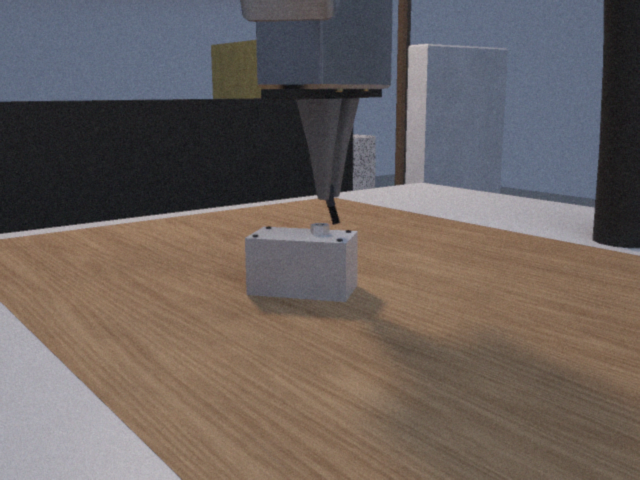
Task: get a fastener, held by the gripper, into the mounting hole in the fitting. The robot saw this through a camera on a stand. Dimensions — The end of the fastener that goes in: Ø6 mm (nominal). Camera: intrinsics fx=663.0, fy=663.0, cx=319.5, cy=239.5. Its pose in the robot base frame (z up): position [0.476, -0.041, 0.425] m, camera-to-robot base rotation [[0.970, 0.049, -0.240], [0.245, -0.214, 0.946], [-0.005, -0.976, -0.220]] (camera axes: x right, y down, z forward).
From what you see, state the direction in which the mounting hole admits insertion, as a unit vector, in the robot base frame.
[0.00, 0.00, -1.00]

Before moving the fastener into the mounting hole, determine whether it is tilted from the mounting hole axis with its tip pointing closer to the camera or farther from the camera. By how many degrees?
closer, 6°

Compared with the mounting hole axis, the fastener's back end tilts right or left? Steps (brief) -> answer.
Tip at x=336, y=223
10 mm back along its center line: x=332, y=209
If it were straight, that would be at x=336, y=209
The difference has a component of 4.0 px left
At about 1.5 px/mm, that's 4.0 / 1.5 = 2.7 mm
Its back end leans asin(2.7 / 10) = 16° that way, so its tip points right
Final answer: left

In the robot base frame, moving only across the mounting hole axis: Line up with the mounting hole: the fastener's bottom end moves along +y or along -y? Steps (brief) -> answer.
Move right ≈ -11.0 mm, along [0.97, 0.23, 0.00]
Move farther from the camera ≈ 7.1 mm, along [-0.23, 0.97, 0.00]
y: -11.0 × 0.23 + 7.1 × 0.97 = 4.4 mm
Final answer: +y

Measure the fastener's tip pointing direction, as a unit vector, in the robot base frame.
[0.28, -0.03, -0.96]

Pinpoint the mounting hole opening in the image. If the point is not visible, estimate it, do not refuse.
x=320, y=224

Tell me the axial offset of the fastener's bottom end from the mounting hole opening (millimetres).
1.9 mm

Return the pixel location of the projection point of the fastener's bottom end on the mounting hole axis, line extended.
x=320, y=221

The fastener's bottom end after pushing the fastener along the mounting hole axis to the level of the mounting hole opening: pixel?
x=336, y=226
